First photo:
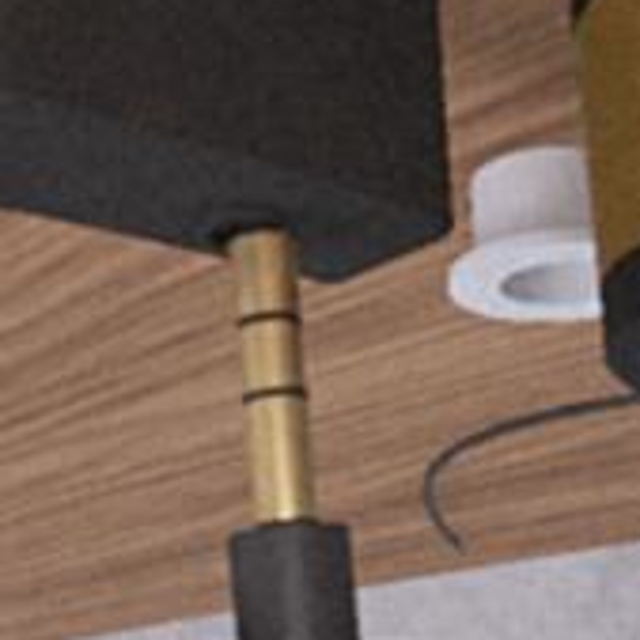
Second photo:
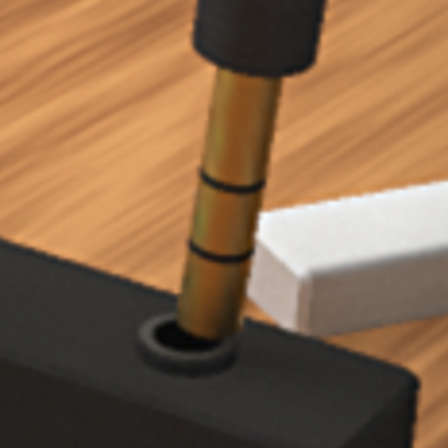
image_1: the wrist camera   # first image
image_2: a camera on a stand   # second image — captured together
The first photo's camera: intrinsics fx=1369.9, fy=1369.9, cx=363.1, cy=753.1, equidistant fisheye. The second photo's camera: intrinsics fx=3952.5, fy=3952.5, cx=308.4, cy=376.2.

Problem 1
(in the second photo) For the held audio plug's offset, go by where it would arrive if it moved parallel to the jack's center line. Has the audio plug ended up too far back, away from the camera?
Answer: Yes
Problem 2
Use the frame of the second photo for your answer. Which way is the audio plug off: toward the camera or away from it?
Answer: Away from the camera, 1.2 mm.
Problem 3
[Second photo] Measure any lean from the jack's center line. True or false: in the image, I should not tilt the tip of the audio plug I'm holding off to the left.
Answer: True
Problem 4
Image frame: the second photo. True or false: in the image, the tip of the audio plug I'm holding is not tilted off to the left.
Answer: False
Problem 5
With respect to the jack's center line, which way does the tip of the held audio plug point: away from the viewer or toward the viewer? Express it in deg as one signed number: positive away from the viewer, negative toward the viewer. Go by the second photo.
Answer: 2
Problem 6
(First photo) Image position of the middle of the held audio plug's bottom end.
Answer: (261, 235)
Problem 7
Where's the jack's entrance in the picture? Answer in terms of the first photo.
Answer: (240, 236)
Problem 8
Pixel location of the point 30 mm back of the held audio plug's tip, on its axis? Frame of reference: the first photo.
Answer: (288, 532)
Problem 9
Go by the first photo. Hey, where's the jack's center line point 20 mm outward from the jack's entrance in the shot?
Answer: (244, 428)
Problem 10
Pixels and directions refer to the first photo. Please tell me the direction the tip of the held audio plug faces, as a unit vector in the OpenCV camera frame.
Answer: [-0.10, -0.99, -0.02]
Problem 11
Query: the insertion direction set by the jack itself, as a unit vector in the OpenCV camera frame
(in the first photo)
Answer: [-0.04, -1.00, 0.02]
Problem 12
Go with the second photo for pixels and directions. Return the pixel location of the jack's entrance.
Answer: (187, 336)
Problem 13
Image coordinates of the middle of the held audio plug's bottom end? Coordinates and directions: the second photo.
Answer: (207, 329)
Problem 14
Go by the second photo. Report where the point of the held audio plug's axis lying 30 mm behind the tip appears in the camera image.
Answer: (254, 48)
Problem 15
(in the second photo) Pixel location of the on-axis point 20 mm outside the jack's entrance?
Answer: (203, 147)
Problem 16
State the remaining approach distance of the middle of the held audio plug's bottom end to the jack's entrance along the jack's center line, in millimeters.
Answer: 0.3 mm
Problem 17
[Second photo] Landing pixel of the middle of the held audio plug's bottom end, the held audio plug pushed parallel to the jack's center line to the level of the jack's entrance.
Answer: (207, 331)
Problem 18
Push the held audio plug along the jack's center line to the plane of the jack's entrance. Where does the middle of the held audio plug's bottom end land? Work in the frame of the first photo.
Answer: (260, 232)
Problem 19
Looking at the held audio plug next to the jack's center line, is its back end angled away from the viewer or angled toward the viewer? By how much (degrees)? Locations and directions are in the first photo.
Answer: away, 2 degrees
